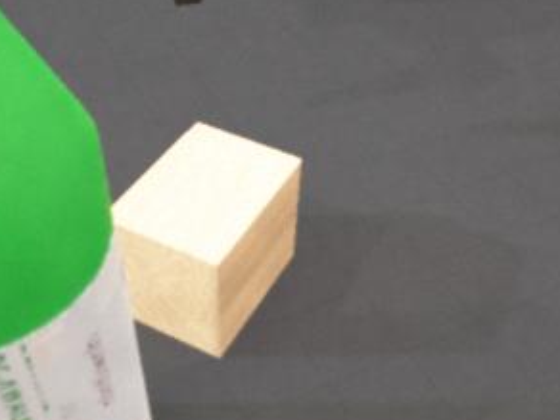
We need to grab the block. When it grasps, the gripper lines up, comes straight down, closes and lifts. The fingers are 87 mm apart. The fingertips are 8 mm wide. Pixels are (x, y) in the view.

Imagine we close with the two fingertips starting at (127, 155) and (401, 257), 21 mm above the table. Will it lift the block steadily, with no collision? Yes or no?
Yes
